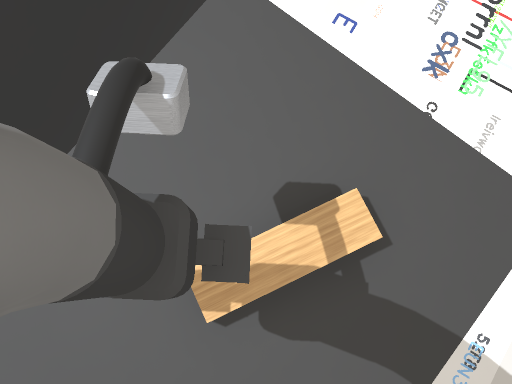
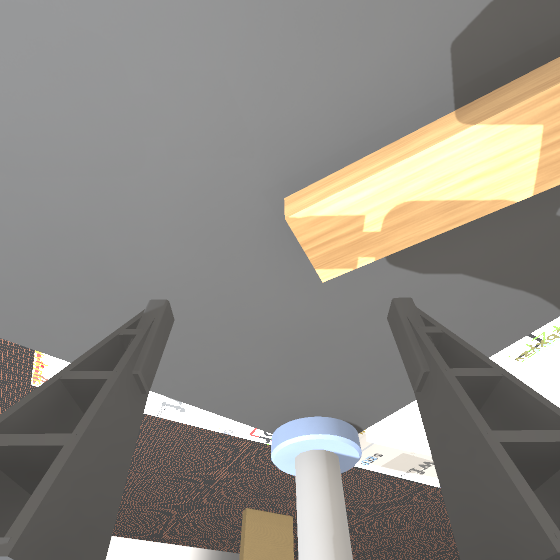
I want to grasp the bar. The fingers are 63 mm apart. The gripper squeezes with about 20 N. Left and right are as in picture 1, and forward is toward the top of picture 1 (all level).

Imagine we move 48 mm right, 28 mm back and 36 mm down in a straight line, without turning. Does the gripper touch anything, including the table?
No
